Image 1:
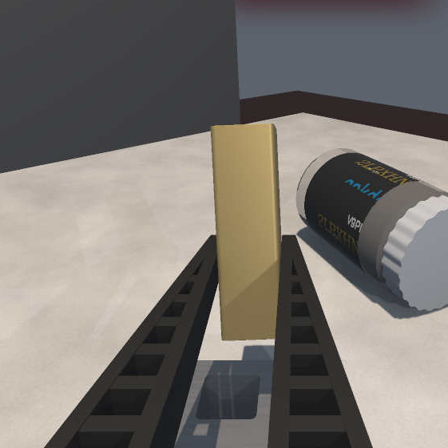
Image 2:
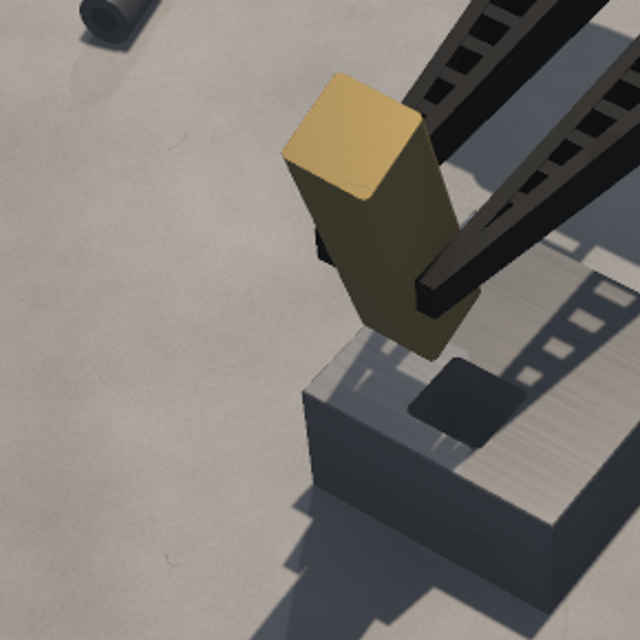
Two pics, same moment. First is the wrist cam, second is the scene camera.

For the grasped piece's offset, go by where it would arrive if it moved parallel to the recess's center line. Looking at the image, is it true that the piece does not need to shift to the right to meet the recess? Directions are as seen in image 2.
No
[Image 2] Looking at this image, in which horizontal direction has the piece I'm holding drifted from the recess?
To the left.
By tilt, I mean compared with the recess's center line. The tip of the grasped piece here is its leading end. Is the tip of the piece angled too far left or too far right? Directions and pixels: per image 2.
Too far right
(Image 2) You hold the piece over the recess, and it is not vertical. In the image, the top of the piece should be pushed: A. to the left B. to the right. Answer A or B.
B
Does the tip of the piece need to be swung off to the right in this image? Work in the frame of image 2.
No.
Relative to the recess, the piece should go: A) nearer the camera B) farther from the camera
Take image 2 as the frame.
A
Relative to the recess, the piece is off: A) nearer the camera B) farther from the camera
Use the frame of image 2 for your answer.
B
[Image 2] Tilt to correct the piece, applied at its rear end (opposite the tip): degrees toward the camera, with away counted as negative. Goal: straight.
-17°
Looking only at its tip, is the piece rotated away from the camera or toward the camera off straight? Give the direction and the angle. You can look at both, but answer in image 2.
Away from the camera, 17°
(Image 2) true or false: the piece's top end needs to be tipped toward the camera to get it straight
false
